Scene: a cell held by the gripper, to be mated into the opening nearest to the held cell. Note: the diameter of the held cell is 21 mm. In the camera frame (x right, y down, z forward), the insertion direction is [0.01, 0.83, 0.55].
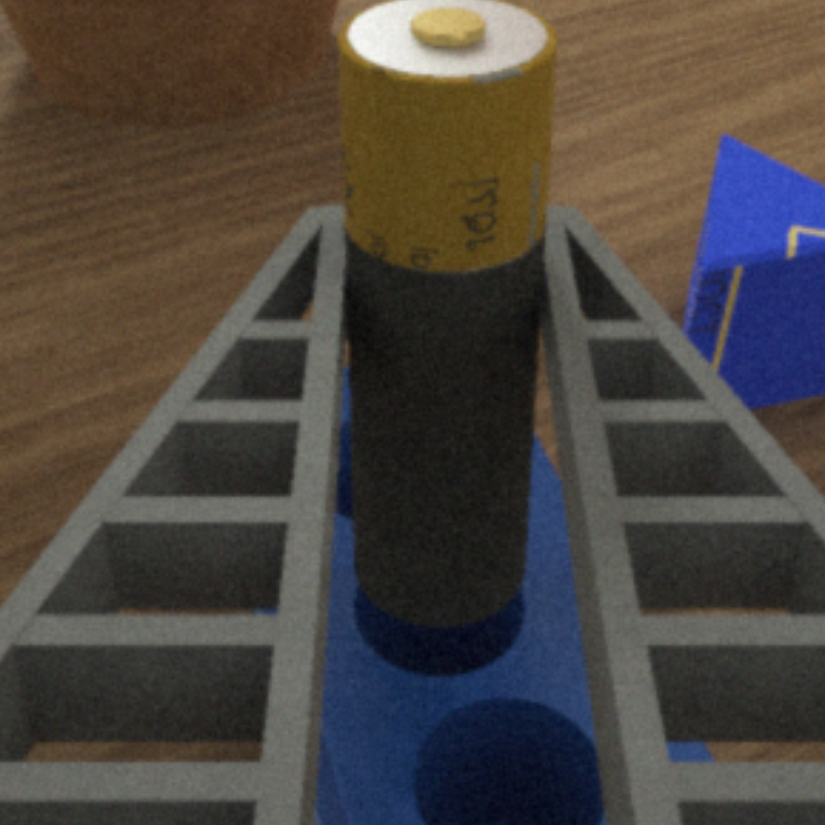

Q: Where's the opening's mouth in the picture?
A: (439, 604)
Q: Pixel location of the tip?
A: (439, 562)
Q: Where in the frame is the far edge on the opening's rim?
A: (439, 540)
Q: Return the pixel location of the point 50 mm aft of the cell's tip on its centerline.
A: (445, 212)
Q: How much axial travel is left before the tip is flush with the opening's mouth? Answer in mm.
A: 7 mm
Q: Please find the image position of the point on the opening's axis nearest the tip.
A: (439, 563)
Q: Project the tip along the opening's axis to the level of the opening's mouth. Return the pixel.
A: (439, 603)
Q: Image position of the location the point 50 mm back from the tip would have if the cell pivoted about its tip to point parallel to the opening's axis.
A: (440, 224)
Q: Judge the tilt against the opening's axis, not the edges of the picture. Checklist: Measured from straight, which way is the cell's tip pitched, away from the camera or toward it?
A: The tip is pitched 3° toward the camera.
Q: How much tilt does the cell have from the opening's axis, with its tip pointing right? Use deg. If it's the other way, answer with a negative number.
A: -1
